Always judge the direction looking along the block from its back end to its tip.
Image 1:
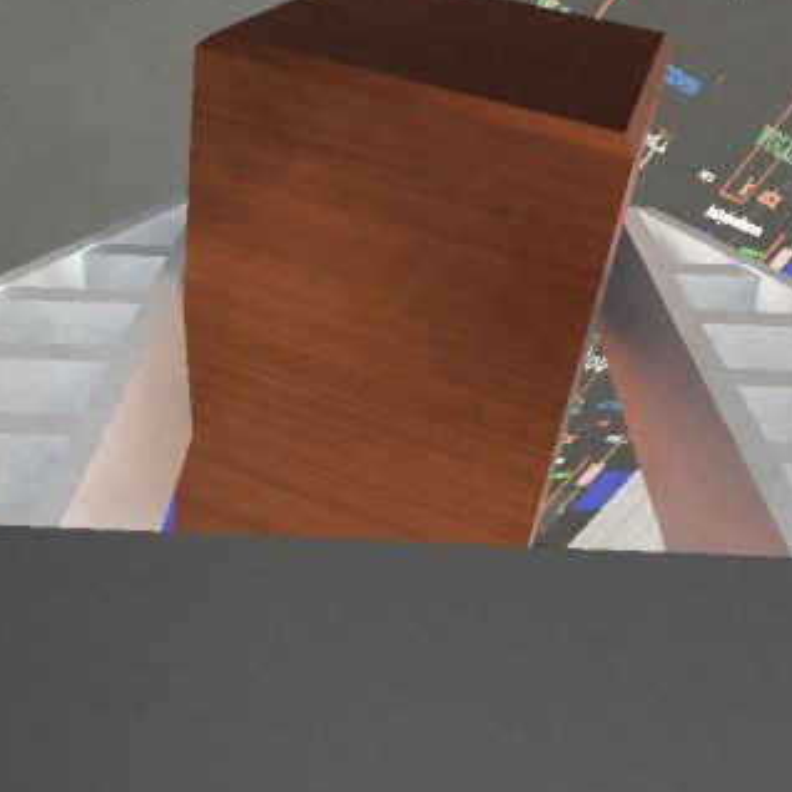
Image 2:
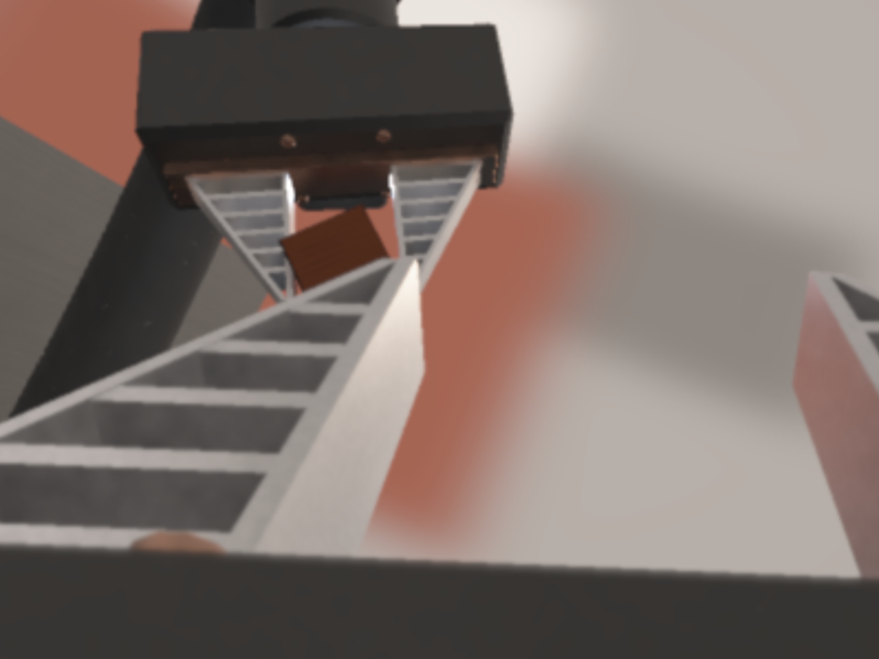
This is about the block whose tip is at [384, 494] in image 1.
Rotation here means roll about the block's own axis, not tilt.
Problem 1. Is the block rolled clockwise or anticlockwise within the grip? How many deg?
Clockwise, 18.8 deg

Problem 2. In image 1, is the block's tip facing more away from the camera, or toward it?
Away
